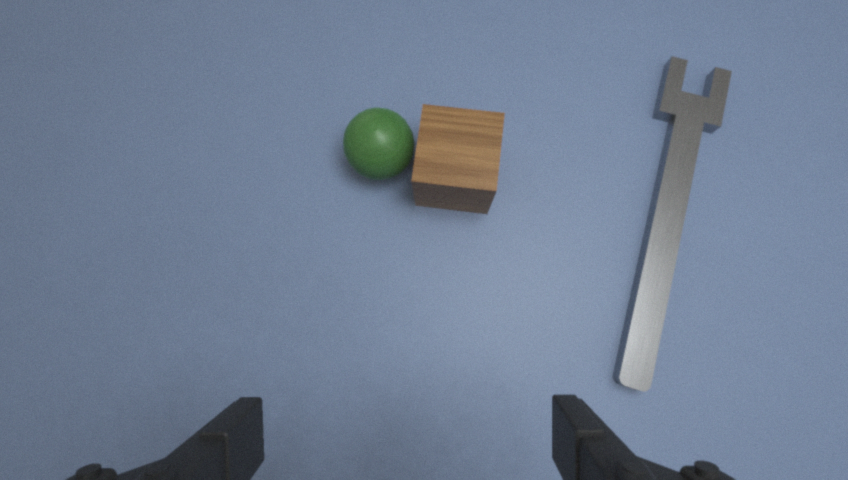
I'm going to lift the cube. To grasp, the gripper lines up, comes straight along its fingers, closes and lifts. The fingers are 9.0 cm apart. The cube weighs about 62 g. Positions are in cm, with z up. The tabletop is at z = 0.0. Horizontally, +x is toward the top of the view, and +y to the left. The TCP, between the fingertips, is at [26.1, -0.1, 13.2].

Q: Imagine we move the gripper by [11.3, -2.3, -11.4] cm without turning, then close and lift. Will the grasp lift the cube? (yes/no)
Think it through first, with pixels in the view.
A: Open fingertips: [384, 195] and [532, 192]
Their height above the table: 1.8 cm
Way in: clear.
The fingers overlap it by 3.0 cm from their tips.
Width at the pads: 4.8 cm
Once gripped, the pads press on it head-on.
Weight: about 62 g
Center of mass: [456, 162]
The pads can hold that.
Answer: yes

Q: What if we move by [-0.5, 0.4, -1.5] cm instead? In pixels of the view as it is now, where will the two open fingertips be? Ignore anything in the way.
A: [268, 435] and [530, 434]

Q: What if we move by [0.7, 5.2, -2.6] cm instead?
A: [155, 395] and [393, 393]
